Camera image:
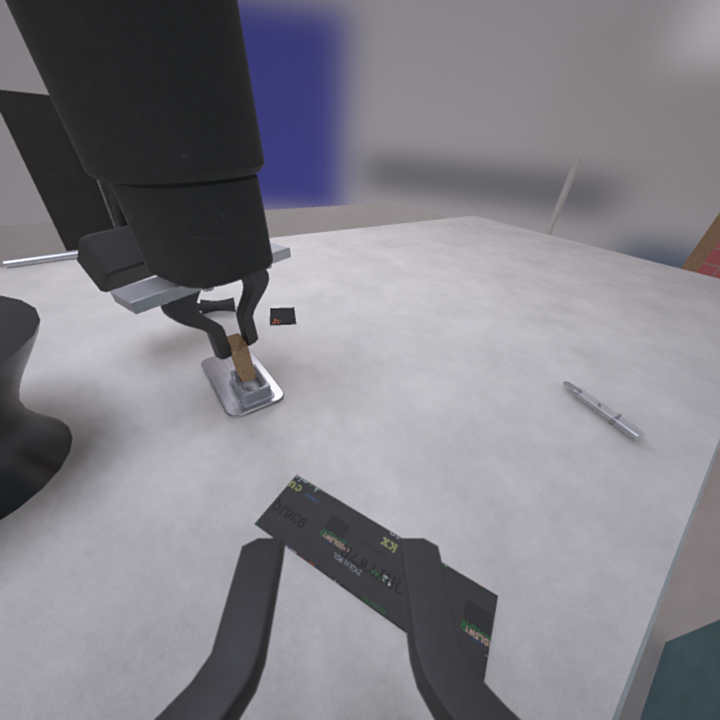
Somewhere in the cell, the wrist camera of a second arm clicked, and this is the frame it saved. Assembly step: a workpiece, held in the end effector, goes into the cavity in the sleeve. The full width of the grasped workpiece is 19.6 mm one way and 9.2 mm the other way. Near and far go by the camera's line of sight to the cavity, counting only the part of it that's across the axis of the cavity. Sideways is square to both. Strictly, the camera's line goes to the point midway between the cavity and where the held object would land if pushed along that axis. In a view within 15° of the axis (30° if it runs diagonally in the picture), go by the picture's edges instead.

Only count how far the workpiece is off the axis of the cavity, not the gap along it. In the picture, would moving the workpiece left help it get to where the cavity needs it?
No
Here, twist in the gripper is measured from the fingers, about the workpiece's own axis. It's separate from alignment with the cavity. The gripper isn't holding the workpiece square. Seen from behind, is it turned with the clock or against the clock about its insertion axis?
It's turned with the clock.
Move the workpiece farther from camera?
No
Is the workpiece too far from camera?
Yes
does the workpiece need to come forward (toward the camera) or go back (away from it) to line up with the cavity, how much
forward, 2.2 mm
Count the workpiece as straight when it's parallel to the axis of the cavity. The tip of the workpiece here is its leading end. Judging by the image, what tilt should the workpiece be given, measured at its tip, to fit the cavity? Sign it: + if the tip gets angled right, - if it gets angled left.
-4.8°
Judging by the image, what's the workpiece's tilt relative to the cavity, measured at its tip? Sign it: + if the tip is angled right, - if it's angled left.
4.8°
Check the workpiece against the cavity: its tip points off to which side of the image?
Right
